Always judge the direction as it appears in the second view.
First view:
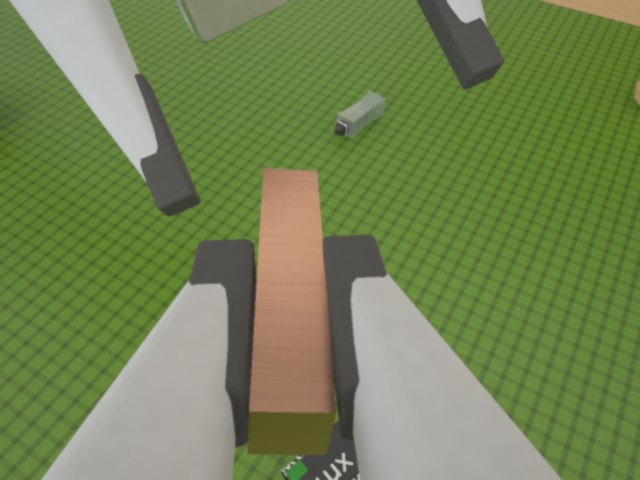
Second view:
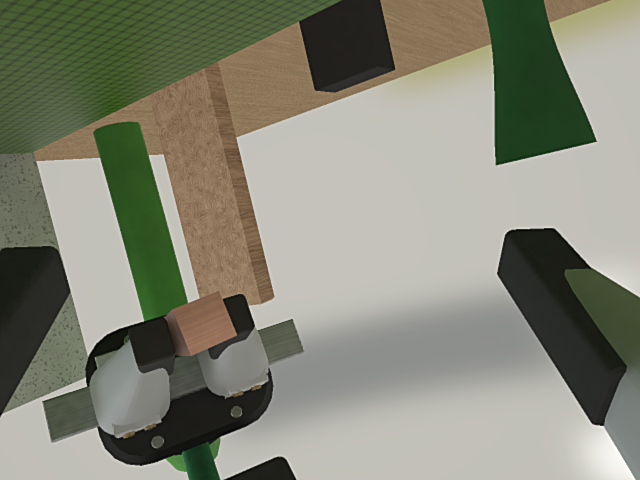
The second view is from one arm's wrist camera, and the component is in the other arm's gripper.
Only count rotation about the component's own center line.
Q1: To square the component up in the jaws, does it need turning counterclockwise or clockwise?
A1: Clockwise

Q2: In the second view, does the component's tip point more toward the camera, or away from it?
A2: Toward
